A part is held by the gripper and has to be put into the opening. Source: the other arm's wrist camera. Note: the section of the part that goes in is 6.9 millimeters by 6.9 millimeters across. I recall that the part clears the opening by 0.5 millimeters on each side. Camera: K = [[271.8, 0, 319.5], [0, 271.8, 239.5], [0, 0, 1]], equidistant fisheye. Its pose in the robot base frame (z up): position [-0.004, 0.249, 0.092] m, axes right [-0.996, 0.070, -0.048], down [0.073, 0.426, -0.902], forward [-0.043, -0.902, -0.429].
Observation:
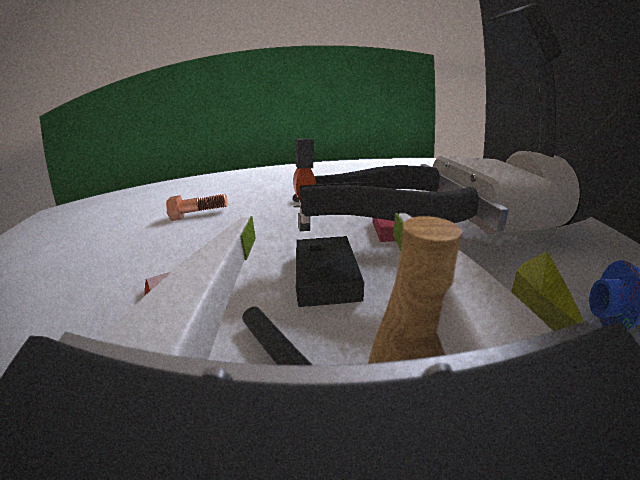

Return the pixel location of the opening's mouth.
(316, 248)
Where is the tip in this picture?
(304, 229)
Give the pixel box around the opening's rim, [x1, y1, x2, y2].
[309, 245, 322, 251]
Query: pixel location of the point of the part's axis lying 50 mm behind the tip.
(304, 149)
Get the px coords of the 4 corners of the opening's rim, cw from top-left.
(309, 246), (321, 245), (322, 250), (310, 251)
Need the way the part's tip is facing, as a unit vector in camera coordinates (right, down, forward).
[-0.02, 0.91, 0.42]
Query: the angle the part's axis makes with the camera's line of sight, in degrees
68°
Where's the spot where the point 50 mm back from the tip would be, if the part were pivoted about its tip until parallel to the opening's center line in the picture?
(298, 149)
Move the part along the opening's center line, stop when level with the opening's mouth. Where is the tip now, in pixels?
(305, 245)
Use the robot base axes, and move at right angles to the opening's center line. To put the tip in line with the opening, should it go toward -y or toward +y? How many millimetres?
+y, 4.5 mm
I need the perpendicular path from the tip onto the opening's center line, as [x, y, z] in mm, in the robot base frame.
[-6.6, 4.5, 0.0]
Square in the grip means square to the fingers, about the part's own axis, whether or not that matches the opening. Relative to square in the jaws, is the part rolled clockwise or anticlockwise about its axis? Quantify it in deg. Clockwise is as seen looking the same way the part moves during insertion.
Hard to tell from this view: somewhere between 8° clockwise and 35° anticlockwise. I'd look again from closer, or from another side.
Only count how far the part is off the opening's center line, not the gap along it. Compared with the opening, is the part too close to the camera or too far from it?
Too far
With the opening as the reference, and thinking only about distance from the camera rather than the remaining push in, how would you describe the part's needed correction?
Closer to the camera
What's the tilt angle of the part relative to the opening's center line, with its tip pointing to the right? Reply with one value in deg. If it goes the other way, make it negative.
-4
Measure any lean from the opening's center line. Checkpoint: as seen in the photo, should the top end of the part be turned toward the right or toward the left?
left
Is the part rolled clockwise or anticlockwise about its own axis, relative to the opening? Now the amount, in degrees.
Hard to tell from this view: probably between 15° clockwise and 27° anticlockwise. I'd look again from closer, or from another side.
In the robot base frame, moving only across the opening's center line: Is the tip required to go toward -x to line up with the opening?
Yes
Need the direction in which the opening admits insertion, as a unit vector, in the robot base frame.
[0.00, 0.00, -1.00]
